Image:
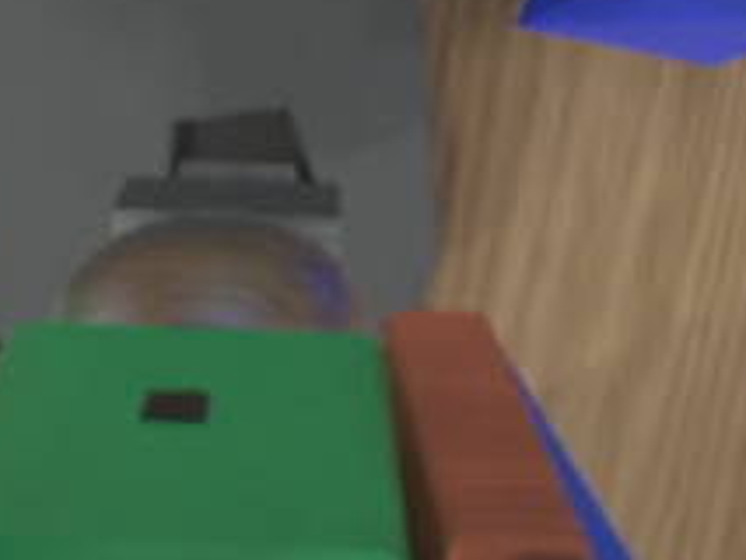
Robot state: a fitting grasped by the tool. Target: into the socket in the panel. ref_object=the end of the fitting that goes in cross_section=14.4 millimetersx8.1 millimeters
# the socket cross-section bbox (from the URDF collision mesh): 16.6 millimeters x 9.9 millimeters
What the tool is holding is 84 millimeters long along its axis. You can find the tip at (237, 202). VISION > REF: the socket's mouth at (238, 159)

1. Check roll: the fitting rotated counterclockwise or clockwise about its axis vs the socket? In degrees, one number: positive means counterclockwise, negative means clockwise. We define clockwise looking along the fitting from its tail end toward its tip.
-8
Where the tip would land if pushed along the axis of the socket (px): (233, 144)
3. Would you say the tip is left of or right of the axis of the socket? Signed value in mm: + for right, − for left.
-0.4
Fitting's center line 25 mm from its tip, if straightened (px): (243, 309)
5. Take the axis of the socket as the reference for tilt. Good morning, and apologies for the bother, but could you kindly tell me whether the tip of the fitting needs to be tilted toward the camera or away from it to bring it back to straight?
Toward
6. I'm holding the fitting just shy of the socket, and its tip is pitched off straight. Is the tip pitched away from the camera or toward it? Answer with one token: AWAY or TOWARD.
AWAY
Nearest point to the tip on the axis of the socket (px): (242, 219)
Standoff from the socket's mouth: 17.8 mm
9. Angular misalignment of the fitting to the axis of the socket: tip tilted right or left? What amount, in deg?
4° right
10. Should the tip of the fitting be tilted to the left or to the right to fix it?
The tip should be tilted to the left.
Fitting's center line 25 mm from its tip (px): (222, 280)
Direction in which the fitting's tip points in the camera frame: [0.05, -0.26, 0.96]
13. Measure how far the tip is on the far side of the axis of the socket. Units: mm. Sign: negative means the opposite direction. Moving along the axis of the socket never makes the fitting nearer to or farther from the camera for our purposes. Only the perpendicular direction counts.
-1.7
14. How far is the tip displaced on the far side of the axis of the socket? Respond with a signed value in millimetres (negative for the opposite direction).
-1.7
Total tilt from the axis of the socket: 7°
